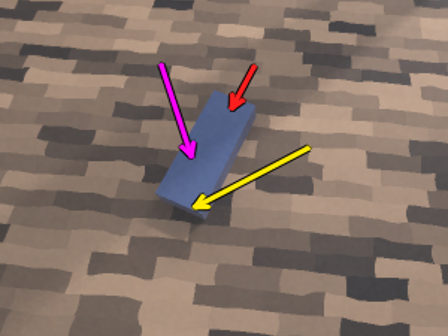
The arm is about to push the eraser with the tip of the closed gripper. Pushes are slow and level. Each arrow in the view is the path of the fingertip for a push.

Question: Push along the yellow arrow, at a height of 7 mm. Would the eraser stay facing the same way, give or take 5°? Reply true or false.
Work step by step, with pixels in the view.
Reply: The push goes from (308, 148) to (195, 207).
In the view, it goes mostly left.
The center of mass is at (209, 151).
The push's line passes below the center of mass.
Pushing left, below the center of mass, turns it clockwise.
Answer: false
